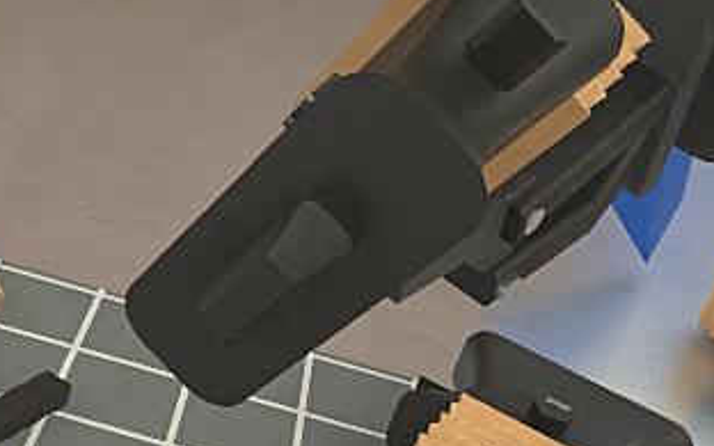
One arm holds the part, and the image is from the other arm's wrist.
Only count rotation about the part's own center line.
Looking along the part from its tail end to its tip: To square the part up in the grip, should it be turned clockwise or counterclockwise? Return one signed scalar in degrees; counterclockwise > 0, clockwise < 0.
-29

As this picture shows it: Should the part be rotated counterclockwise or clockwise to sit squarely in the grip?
counterclockwise

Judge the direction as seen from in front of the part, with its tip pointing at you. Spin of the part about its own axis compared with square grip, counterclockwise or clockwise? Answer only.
clockwise
